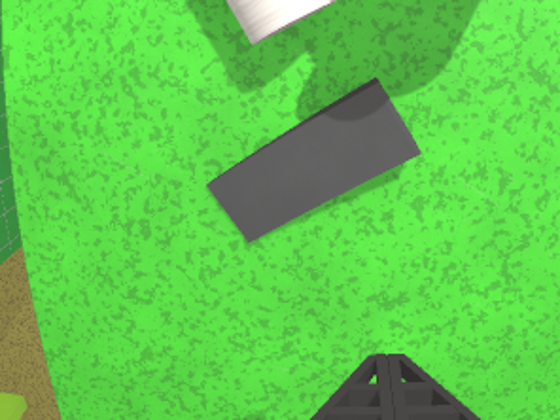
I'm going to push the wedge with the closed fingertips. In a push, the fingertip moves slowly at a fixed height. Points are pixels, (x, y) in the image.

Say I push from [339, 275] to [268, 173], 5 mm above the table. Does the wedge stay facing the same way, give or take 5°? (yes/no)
no
